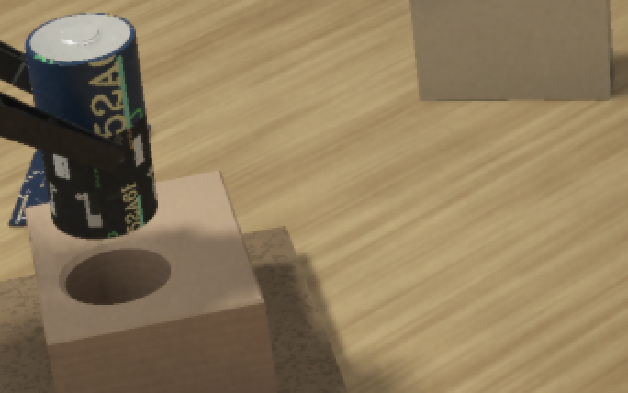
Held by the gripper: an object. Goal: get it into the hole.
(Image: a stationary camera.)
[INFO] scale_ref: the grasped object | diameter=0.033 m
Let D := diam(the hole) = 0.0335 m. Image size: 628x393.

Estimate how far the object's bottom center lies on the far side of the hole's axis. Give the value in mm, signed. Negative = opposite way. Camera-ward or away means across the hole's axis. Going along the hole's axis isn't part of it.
2.9

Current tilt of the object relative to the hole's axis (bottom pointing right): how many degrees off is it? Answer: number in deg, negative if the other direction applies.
-1.6

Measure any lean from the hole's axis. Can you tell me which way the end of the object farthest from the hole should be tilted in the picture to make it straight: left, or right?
Left

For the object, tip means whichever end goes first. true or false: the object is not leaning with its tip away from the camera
false
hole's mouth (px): [117, 272]
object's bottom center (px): [105, 211]
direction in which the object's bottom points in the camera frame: [0.08, 0.87, 0.49]
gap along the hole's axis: 20.6 mm
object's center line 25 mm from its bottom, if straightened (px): [92, 140]
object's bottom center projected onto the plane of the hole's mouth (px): [115, 267]
